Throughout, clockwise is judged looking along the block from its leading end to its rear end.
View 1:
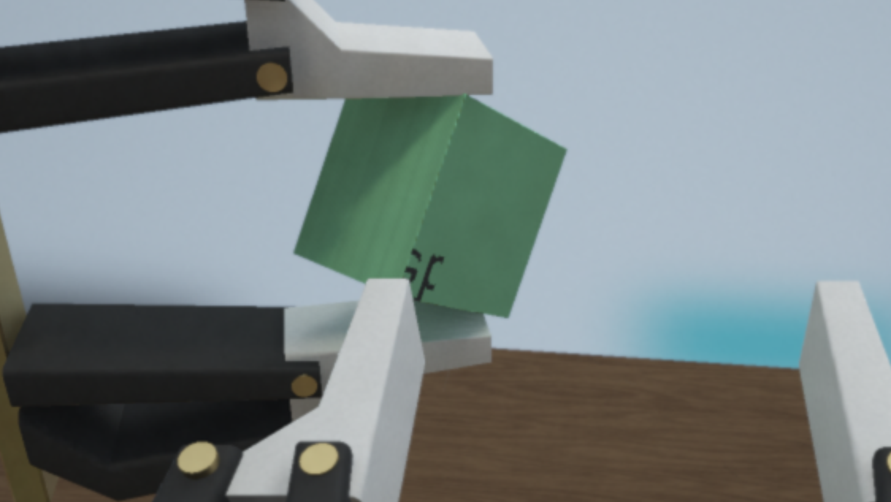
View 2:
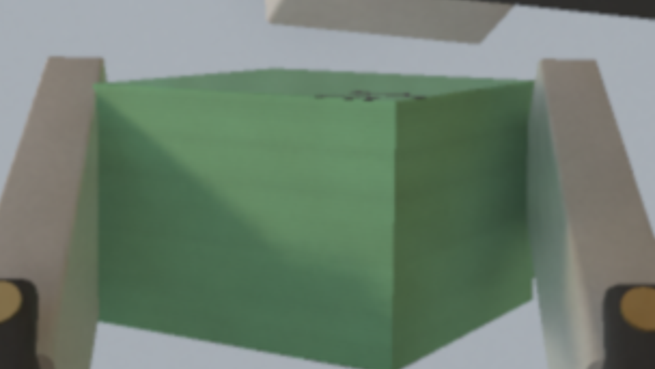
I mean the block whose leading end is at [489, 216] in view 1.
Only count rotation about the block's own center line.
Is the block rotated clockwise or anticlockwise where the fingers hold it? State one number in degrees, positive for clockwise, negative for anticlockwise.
30.3

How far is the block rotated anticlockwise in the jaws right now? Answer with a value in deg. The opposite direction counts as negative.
-30.3

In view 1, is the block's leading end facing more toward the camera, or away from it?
Toward
